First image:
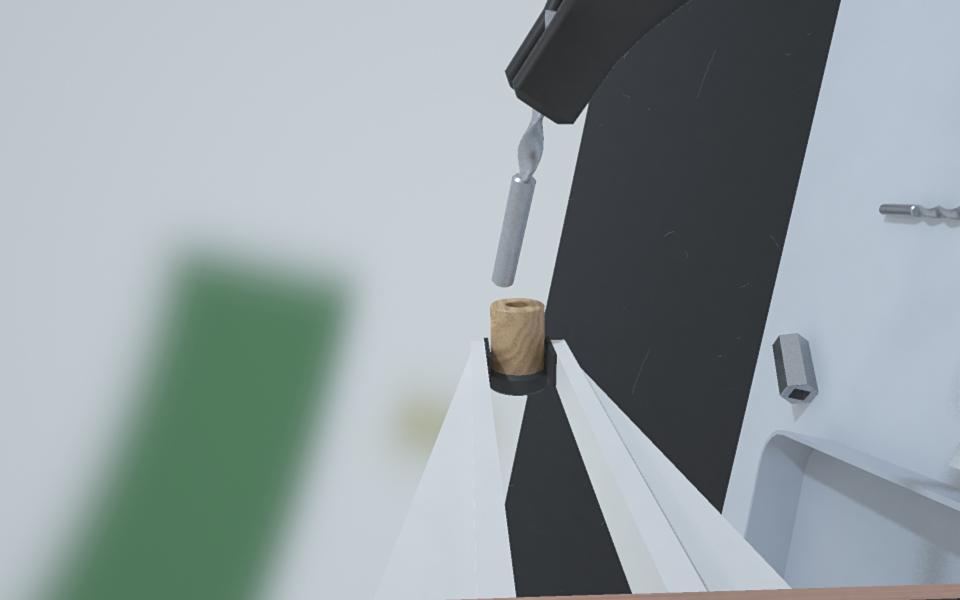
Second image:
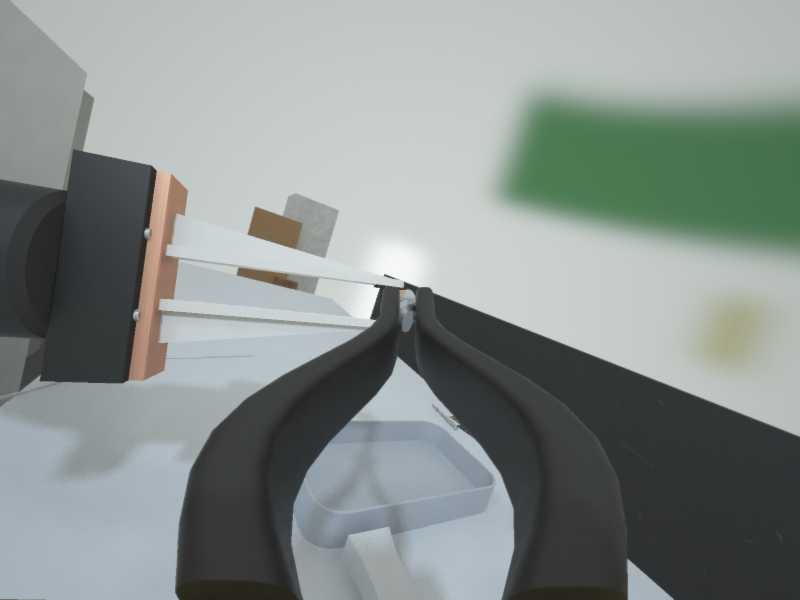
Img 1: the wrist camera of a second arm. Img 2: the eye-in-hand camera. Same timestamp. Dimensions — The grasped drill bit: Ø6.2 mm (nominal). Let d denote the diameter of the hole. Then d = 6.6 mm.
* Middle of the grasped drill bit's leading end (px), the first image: (502, 282)
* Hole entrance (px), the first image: (517, 304)
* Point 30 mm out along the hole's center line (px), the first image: (517, 196)
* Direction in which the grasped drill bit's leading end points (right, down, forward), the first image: [-0.16, 0.84, 0.52]
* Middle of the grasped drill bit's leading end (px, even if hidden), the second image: (407, 295)
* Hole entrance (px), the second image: (404, 304)
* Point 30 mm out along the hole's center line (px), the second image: (426, 305)
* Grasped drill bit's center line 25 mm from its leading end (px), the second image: (407, 302)
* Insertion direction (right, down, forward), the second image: [-0.33, 0.00, 0.95]
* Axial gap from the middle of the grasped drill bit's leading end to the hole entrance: 6.4 mm
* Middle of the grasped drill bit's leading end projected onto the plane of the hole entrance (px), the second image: (403, 296)
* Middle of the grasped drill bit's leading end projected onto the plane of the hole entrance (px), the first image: (502, 305)

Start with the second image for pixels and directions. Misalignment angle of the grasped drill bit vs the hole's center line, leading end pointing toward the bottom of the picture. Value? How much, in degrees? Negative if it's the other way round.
-7

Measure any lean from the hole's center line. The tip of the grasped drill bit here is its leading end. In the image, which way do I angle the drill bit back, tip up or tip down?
Tip down

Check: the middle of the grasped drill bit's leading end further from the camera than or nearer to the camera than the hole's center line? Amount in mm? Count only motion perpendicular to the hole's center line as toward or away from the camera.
0.2 mm nearer

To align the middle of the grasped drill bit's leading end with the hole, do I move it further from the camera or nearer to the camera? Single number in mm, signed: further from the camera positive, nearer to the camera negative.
+0.2

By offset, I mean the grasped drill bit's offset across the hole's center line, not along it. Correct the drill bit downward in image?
Yes

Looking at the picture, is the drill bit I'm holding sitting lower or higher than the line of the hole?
higher

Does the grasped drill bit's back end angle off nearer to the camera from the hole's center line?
Yes

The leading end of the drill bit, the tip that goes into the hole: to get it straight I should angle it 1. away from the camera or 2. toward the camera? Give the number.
2
